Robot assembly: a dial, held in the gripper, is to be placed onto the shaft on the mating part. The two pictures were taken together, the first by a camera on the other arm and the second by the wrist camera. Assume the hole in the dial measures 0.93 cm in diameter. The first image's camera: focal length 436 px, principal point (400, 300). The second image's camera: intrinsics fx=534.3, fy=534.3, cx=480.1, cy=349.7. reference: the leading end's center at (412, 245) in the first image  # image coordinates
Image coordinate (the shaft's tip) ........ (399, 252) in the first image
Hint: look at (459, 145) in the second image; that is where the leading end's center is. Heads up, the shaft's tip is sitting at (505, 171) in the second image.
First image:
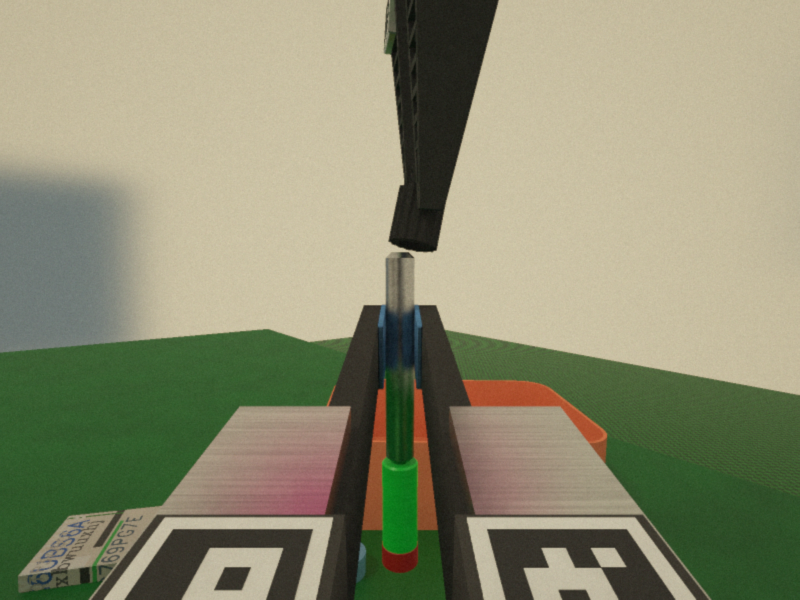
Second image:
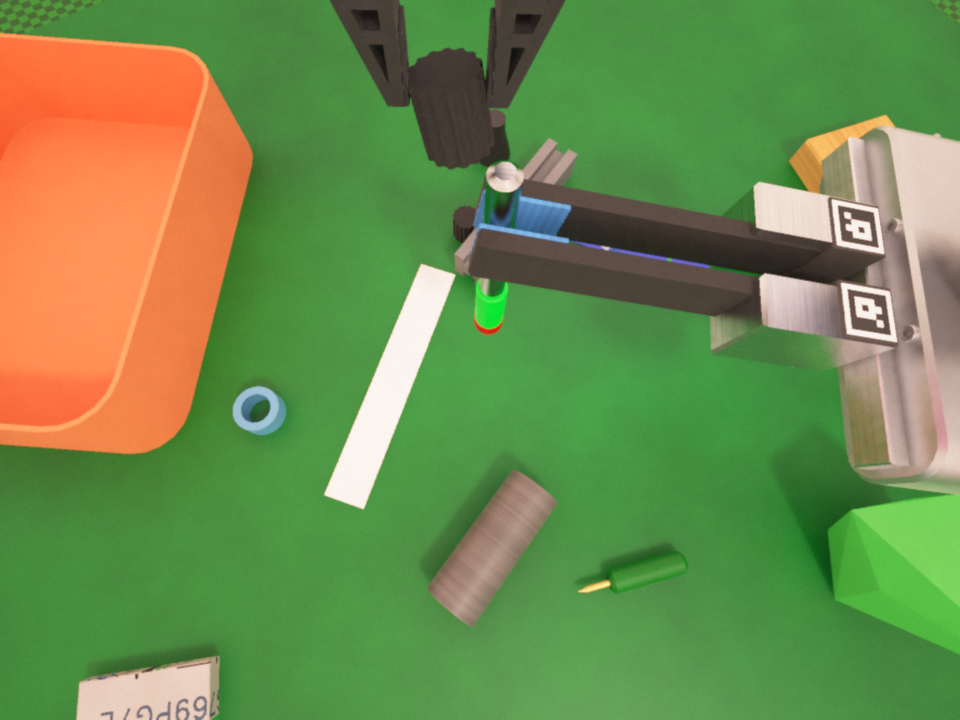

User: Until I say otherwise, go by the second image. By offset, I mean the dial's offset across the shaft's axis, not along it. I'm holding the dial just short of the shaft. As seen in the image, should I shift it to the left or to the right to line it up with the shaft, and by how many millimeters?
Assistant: To the right, 11.0 mm

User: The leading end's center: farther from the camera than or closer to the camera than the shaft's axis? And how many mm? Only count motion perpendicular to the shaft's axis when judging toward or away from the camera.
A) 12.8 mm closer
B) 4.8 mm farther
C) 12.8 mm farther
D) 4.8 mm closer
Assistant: B

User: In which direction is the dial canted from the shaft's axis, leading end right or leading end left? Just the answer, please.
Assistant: right

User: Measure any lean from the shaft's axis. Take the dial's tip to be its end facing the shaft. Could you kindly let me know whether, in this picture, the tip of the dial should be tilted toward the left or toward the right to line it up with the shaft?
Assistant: The tip should be tilted toward the left.

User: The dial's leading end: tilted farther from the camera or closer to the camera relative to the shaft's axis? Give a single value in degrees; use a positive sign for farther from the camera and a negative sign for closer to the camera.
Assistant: -12

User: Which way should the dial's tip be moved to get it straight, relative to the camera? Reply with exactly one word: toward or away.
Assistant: away
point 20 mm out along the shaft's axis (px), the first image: (399, 184)
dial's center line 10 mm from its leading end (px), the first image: (418, 216)
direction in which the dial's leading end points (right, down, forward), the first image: [-0.19, 0.97, -0.11]
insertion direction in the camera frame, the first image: [0.00, 1.00, 0.09]
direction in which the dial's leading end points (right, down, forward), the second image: [0.15, 0.50, 0.85]
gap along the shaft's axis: 2.4 mm
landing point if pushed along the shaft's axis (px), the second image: (460, 151)
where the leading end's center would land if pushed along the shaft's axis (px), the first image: (412, 252)

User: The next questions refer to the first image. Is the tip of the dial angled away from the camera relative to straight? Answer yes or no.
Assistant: no

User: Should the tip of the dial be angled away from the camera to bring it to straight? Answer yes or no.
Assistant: yes

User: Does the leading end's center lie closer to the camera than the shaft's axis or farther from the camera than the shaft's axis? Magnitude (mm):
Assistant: farther, 11.4 mm

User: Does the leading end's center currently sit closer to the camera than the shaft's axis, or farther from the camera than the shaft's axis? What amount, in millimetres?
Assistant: farther, 11.4 mm
